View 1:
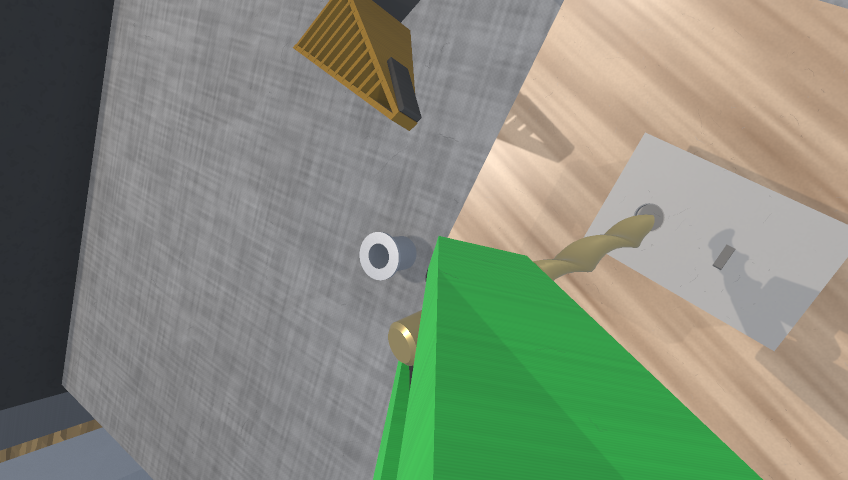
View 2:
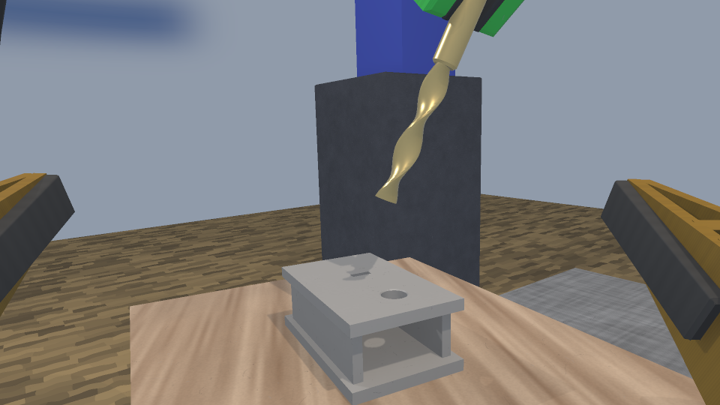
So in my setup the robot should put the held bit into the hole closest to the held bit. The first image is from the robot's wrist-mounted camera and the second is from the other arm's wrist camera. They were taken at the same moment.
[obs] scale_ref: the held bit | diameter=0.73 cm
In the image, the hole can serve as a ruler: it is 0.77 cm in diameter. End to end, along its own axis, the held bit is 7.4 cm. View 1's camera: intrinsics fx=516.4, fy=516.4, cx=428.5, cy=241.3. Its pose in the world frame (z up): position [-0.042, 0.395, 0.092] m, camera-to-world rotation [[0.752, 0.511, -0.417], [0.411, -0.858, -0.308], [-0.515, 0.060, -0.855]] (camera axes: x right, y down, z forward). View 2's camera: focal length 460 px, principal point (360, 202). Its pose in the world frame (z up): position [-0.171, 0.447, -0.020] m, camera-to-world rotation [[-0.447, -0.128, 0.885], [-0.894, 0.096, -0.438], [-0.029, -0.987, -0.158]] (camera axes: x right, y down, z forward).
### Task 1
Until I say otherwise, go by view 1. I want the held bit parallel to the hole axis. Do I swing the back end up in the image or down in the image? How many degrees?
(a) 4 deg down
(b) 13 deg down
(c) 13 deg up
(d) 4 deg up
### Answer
c

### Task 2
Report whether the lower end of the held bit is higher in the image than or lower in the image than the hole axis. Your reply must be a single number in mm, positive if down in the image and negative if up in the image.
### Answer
1.5

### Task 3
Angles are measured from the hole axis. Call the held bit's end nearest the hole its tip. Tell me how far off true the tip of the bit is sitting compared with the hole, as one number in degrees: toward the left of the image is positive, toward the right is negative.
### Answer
-20°

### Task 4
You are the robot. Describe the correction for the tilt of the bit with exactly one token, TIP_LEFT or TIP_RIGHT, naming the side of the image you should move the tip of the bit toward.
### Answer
TIP_LEFT
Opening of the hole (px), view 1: (648, 217)
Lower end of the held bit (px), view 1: (645, 226)
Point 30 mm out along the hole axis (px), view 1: (629, 220)
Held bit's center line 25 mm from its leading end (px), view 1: (583, 256)
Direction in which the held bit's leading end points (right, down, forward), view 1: [0.76, -0.27, 0.59]
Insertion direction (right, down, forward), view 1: [0.52, -0.06, 0.86]
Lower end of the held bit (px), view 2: (385, 199)
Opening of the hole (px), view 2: (394, 293)
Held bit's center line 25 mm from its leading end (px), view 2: (420, 118)
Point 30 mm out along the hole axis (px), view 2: (392, 192)
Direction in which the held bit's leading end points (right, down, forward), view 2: [-0.39, 0.91, 0.15]
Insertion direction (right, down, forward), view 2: [0.03, 0.99, 0.16]
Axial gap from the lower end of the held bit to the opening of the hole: 27.6 mm
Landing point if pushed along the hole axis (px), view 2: (387, 290)
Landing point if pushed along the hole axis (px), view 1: (660, 223)

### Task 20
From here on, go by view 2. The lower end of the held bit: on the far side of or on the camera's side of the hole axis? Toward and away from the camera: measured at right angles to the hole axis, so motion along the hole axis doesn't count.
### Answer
Far side

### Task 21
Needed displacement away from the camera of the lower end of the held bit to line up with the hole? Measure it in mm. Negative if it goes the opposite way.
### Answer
-2.9
